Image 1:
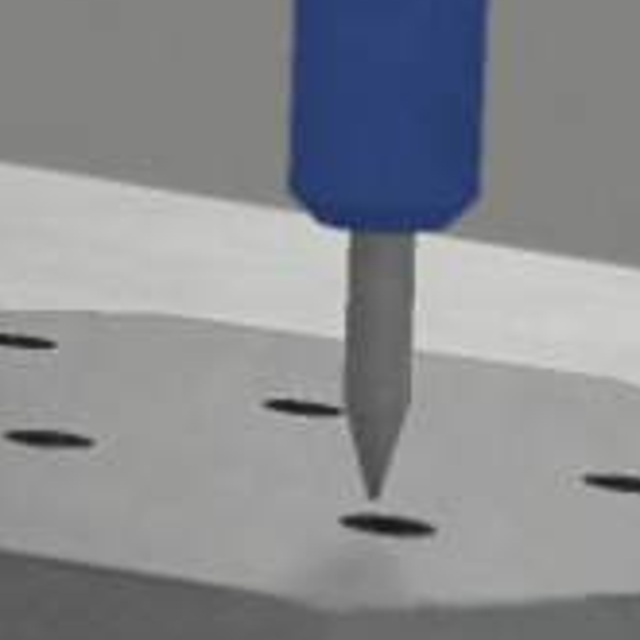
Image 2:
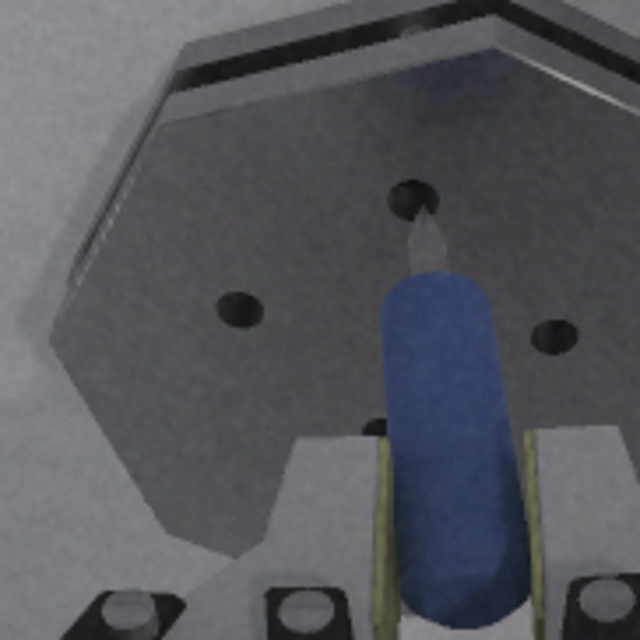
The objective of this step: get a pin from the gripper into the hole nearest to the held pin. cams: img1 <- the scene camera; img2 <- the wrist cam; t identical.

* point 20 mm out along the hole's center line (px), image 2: [410, 305]

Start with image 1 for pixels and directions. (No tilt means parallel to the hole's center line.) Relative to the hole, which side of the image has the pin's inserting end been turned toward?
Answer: Right

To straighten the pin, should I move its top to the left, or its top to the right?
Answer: Top to the right
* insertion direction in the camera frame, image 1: [-0.11, 0.99, 0.09]
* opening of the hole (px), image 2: [413, 200]
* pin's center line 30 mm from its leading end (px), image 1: [389, 44]
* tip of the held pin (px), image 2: [422, 208]
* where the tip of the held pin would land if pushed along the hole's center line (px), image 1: [370, 525]
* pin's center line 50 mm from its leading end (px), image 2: [458, 510]
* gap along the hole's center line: 2 mm
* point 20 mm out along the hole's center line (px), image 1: [421, 224]
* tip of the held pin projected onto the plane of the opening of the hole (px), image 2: [423, 200]
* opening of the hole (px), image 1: [387, 525]
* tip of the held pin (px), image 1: [373, 499]

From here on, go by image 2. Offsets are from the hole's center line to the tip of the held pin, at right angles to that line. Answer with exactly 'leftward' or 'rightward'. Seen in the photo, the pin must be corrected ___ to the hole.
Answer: leftward

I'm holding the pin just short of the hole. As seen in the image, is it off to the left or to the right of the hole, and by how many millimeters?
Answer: To the right, 1 mm
